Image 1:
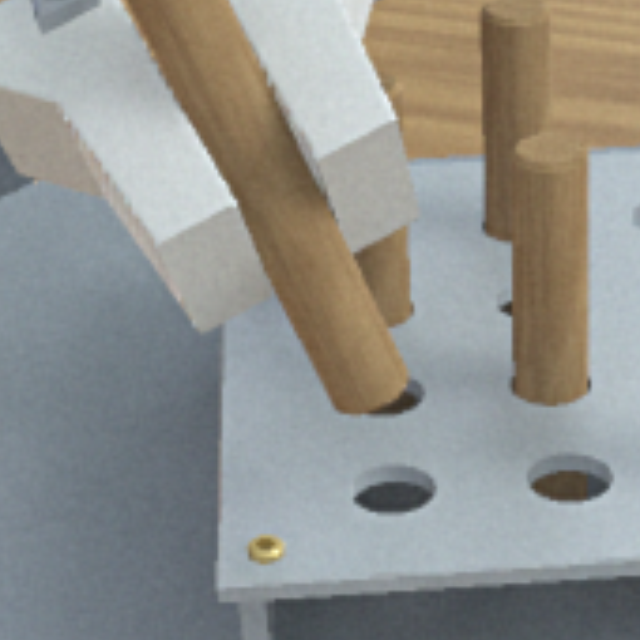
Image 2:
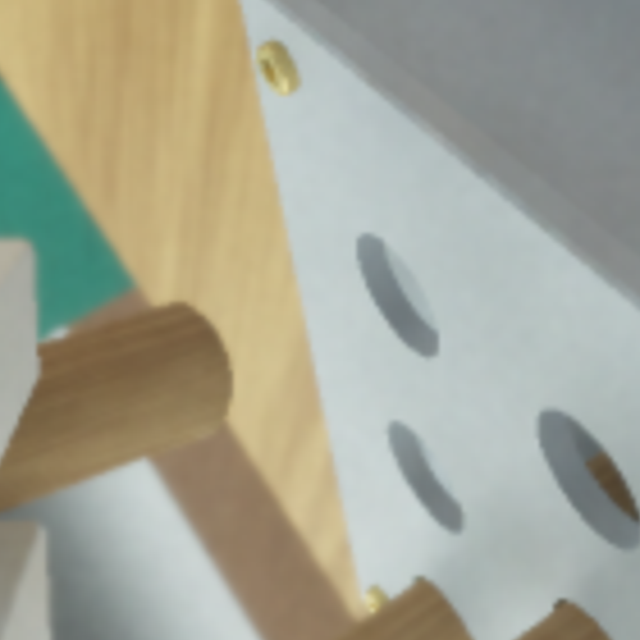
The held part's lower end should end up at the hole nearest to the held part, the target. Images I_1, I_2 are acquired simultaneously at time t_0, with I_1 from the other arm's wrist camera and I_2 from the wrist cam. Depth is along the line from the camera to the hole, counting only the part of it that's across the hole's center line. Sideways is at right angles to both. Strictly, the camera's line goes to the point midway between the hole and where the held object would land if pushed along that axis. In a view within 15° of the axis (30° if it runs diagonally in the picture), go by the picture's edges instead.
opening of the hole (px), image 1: [392, 489]
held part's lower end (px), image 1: [373, 394]
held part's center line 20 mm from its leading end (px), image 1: [299, 245]
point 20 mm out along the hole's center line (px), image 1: [385, 341]
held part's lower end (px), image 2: [200, 364]
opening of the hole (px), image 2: [396, 295]
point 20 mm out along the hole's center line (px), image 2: [154, 443]
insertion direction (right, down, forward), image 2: [0.81, -0.42, 0.41]
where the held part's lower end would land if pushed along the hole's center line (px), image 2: [374, 260]
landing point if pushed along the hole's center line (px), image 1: [379, 502]
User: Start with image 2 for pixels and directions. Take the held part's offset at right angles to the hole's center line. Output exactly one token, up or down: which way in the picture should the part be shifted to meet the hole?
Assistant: down
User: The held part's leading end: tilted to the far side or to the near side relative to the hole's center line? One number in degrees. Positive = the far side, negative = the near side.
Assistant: 19
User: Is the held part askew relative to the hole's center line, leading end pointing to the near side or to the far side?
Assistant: far side
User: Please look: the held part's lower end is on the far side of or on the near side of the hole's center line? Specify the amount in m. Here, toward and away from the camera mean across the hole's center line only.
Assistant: 0.000 m
